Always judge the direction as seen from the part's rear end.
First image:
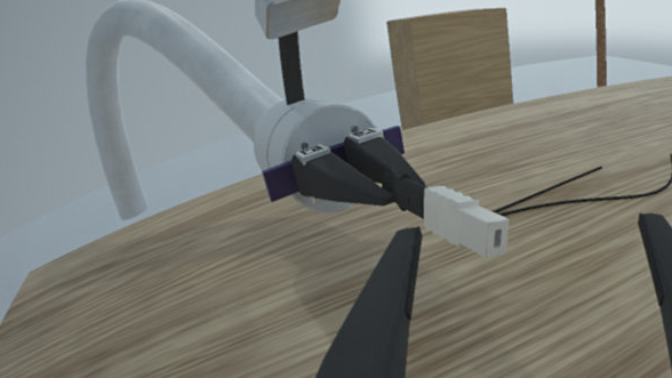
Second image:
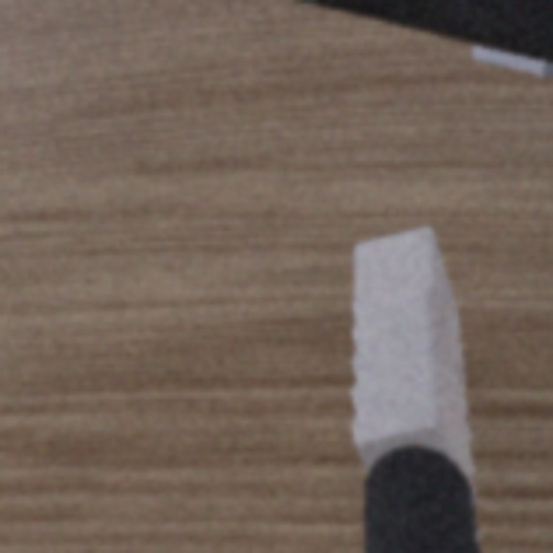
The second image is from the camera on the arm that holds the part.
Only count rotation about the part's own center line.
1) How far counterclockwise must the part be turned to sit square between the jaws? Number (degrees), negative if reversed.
-12
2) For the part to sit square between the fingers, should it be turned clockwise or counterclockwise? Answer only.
clockwise
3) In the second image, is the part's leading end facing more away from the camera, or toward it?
away
